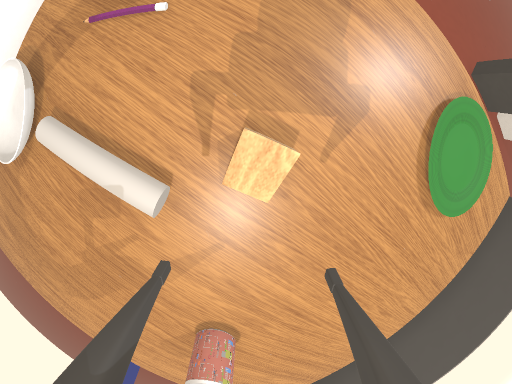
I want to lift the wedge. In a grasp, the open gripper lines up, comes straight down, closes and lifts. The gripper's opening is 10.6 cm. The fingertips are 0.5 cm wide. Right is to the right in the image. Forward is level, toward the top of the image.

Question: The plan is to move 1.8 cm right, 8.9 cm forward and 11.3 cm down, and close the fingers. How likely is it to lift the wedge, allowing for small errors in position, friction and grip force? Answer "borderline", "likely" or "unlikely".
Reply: unlikely

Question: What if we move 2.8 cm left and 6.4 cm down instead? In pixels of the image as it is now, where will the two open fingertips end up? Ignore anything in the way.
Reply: (165, 223) and (276, 230)

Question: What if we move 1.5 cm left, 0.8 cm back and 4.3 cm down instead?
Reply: (172, 242) and (293, 249)

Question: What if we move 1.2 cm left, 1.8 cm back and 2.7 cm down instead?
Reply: (171, 262) and (298, 269)

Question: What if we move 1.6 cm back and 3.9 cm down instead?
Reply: (188, 252) and (310, 258)

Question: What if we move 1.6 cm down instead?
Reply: (177, 252) and (319, 259)

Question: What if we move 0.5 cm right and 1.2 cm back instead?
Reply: (180, 279) and (328, 284)

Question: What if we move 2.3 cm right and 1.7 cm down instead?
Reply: (207, 253) and (347, 256)

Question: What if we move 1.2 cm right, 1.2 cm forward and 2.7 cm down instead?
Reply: (194, 232) and (332, 237)
